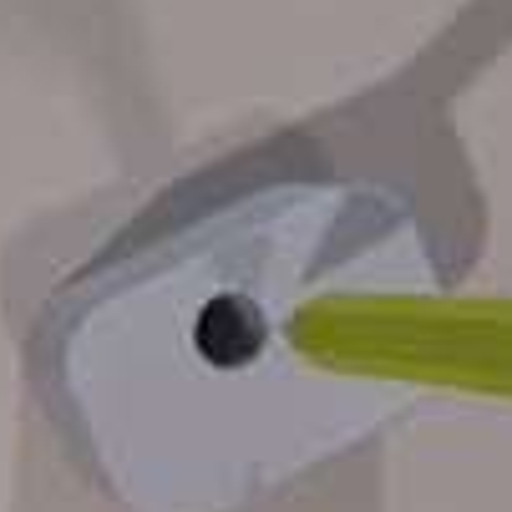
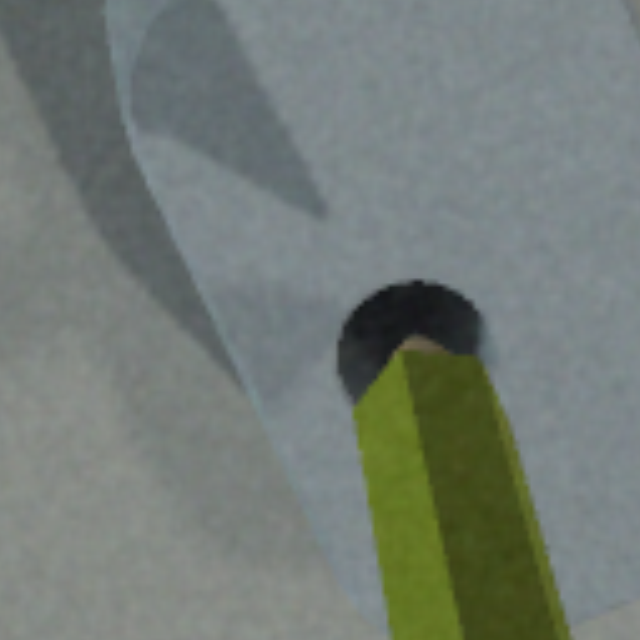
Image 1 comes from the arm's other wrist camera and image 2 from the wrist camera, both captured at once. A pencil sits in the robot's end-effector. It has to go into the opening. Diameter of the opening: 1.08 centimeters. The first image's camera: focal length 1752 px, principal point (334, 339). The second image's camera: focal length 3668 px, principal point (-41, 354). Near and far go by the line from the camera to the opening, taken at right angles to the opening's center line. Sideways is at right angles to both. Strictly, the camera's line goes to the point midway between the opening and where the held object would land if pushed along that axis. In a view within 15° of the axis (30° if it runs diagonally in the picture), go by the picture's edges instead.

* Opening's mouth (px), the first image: (232, 332)
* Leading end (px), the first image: (283, 327)
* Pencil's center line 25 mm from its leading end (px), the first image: (353, 333)
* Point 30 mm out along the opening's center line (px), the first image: (310, 350)
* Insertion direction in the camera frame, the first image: [-0.38, -0.08, 0.92]
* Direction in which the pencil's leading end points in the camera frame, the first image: [-0.37, -0.04, 0.93]
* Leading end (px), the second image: (414, 340)
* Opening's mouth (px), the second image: (414, 356)
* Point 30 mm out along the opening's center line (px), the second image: (471, 513)
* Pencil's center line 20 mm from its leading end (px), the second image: (437, 445)
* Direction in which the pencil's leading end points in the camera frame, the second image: [0.04, -0.33, 0.94]
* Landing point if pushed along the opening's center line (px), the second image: (398, 298)
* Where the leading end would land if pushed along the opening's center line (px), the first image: (260, 322)
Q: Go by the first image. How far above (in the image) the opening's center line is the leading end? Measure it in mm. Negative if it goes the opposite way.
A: 2.2
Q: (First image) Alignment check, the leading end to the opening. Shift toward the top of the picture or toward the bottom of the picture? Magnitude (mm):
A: 2.2 mm down
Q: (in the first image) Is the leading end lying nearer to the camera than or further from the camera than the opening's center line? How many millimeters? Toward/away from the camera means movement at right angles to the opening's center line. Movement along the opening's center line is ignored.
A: 3.8 mm further
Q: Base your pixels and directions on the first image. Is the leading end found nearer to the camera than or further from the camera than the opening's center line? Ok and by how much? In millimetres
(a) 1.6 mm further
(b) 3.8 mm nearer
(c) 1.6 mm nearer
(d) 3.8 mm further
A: d
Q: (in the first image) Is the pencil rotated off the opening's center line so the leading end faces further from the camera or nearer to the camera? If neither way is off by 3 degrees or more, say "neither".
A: neither
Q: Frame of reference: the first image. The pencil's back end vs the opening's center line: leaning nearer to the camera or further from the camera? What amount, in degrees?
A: 1 degree nearer
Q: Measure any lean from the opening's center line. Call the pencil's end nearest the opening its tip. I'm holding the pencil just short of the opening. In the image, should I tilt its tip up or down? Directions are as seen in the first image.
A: Up
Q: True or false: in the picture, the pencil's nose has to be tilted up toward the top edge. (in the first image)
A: True
